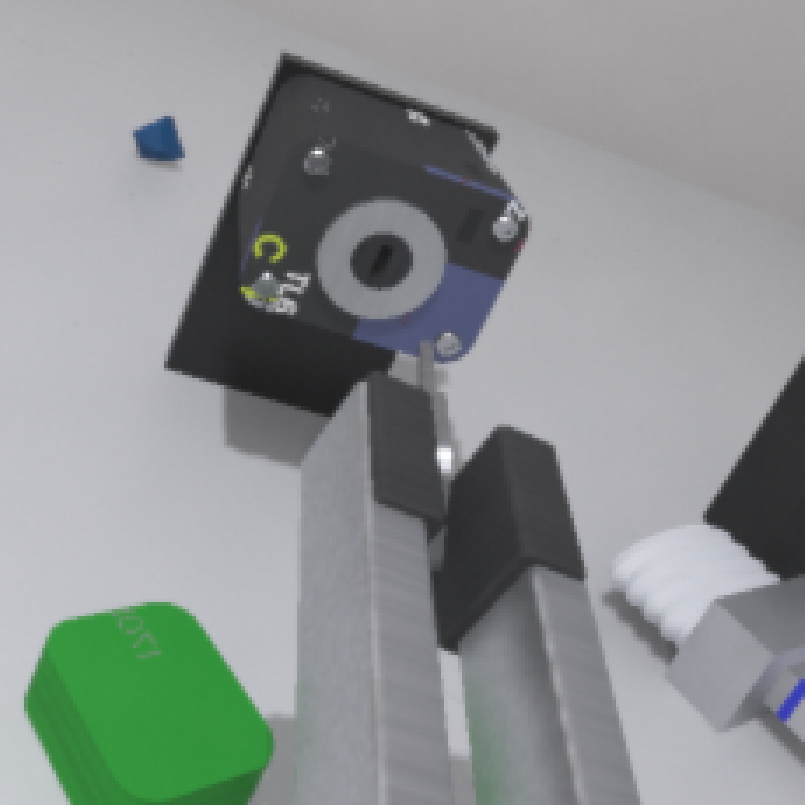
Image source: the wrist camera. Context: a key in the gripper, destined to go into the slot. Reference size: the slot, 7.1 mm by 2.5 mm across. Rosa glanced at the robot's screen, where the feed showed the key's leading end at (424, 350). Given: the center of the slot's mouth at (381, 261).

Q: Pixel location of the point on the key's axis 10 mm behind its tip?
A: (426, 379)
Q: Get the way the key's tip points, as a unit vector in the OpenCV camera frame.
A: [0.08, -0.35, 0.93]
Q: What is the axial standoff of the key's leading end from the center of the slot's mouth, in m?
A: 0.0412 m
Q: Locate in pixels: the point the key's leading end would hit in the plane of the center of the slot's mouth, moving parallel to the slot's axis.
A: (389, 246)
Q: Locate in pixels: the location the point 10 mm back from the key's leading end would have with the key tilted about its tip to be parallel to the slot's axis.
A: (435, 382)
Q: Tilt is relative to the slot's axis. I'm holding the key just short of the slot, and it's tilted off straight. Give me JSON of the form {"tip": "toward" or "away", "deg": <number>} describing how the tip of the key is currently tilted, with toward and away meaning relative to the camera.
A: {"tip": "away", "deg": 5}
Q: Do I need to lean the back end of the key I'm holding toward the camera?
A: No.
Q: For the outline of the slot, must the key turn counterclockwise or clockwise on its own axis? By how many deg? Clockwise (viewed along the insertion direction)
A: Hard to tell from this view: probably between 32° clockwise and 3° clockwise. I'd look again from closer, or from another side.
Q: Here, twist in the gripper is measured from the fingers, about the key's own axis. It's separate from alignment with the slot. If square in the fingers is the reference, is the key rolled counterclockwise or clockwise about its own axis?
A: Counterclockwise
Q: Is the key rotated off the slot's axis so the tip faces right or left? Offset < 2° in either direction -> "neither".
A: Right
